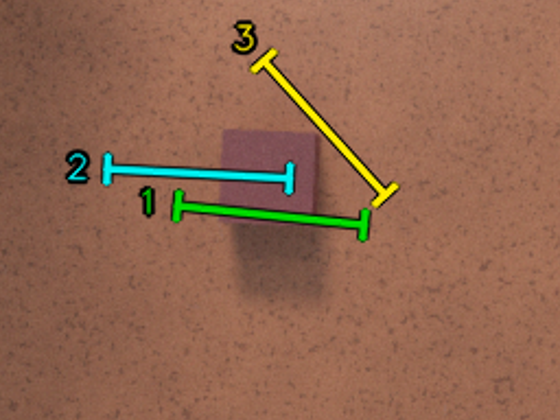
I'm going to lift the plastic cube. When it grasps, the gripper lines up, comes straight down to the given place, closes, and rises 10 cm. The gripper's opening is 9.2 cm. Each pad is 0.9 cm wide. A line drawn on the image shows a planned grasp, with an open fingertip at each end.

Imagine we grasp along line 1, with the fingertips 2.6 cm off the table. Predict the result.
It's held firmly, and lifts cleanly.
